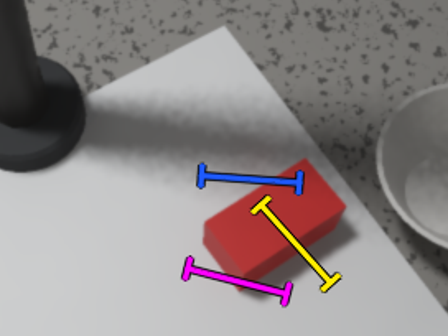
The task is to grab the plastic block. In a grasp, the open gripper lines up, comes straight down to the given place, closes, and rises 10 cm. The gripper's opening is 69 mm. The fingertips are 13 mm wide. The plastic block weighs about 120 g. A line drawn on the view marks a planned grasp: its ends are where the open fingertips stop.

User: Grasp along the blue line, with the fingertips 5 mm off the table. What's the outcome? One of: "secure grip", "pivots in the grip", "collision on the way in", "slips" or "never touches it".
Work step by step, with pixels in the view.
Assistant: Open fingertips: (201, 175) and (299, 182)
Way in: a finger hits the plastic block at (308, 169).
Answer: collision on the way in
